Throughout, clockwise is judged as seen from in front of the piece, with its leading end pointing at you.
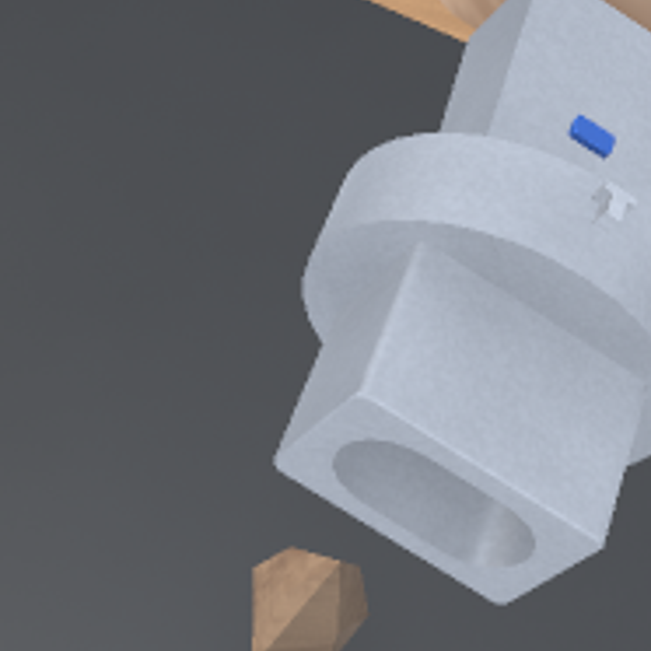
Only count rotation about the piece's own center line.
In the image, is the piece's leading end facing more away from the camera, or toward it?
Toward
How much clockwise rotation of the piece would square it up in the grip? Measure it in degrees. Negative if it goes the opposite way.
0
